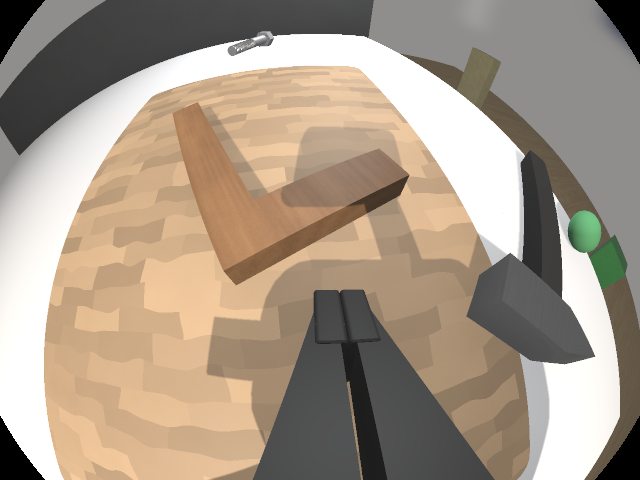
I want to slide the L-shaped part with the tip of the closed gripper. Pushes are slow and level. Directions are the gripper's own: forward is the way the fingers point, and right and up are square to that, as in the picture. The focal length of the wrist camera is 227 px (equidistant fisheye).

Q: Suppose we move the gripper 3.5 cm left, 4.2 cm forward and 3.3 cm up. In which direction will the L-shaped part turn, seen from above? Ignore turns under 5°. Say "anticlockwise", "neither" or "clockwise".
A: neither
